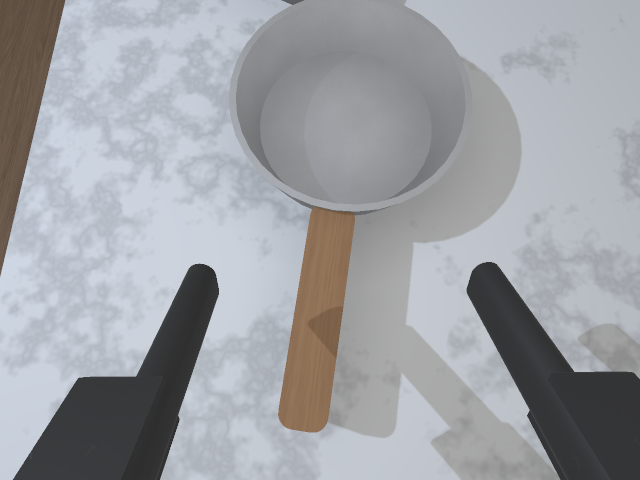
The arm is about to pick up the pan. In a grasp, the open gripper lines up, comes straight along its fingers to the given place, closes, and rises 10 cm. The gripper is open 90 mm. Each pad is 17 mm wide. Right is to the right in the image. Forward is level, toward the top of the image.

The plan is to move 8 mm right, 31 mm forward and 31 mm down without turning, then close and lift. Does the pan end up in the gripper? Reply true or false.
false

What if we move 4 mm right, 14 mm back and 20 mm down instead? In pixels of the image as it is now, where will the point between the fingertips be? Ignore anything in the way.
[350, 318]

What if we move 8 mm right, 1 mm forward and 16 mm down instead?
[360, 281]

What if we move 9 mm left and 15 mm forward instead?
[319, 239]

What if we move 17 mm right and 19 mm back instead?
[393, 336]

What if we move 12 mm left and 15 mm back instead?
[311, 323]

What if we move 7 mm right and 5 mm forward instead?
[364, 265]

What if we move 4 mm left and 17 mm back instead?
[331, 327]
